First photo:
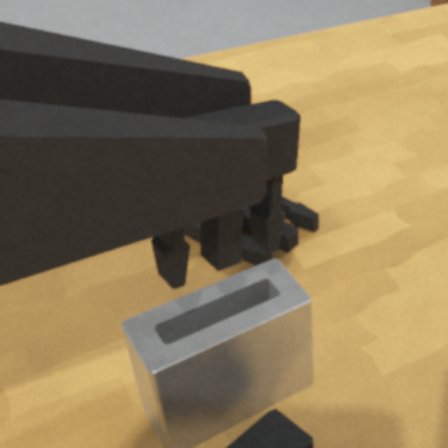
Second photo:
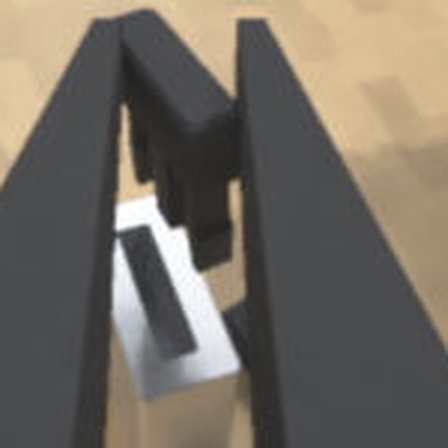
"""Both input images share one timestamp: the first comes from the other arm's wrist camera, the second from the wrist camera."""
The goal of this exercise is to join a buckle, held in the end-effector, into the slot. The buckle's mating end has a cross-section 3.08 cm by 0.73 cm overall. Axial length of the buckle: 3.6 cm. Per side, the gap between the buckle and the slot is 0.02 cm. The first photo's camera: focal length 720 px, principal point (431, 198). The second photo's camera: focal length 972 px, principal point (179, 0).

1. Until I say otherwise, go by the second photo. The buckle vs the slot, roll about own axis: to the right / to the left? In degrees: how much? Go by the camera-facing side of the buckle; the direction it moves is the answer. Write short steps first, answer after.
Across its bottom, its midline runs from (163, 223) to (198, 209)
Matched to the slot, that would run from (162, 221) to (199, 210)
So it's rolled about 7° to the right
Answer: right, 7 degrees

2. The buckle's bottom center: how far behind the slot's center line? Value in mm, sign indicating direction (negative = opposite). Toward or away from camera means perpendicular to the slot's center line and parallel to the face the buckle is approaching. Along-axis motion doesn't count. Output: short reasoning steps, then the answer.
The second photo: bottom at (181, 216), slot at (155, 287)
The first photo: bottom at (220, 260), slot at (219, 309)
Let g be the gap along the axis, d the offset away from the second photo's camera, and s the offset to the right in the second photo
s ≈ 4.5 mm
In the second photo it looks 12.7 mm out along the axis: 0.55 g + 0.83 d - 0.02 s = 12.7
In the first photo it looks 11.1 mm out along the axis: 0.7 g - 0.01 d - 0.71 s = 11.1
Solving: g = 20.4 mm, d = 1.9 mm
Answer: 1.9

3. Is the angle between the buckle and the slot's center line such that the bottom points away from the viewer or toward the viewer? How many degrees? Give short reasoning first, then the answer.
If it were straight, the buckle would be seen about 37° from end-on
It's seen about 44° from end-on
Its top leans 44 - 37 = 7° away from the viewer, so its bottom points toward the viewer
Answer: toward, 7 degrees

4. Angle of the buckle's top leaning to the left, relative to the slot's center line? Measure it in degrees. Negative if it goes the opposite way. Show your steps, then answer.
Bottom at (181, 216)
30 mm back along its center line: (170, 89)
If it were straight, that would be at (185, 103)
The difference has a component of 15.8 px to the left
At about 6.0 px/mm, that's 15.8 / 6.0 = 2.6 mm
Its top leans asin(2.6 / 30) = 5° that way, so its bottom points to the right
Answer: 5

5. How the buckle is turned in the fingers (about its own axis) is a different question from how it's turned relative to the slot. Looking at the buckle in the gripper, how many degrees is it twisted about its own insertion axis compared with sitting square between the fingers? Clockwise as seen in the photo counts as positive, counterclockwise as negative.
-26°

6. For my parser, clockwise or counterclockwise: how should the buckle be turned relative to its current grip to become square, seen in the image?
clockwise
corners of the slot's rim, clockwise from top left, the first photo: (152, 326), (267, 277), (281, 294), (165, 346)
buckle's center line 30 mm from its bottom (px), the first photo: (222, 146)
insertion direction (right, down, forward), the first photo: [-0.08, 0.79, 0.61]
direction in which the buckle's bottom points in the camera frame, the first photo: [-0.16, 0.85, 0.50]
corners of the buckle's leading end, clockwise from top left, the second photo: (133, 177), (166, 164), (234, 259), (197, 275)
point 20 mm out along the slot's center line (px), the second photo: (156, 225)
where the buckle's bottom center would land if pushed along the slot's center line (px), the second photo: (178, 279)
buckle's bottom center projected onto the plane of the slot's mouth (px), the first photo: (228, 321)

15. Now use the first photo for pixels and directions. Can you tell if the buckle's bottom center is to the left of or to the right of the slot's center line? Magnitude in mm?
right, 1.9 mm

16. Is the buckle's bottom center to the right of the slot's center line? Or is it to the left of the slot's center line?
right
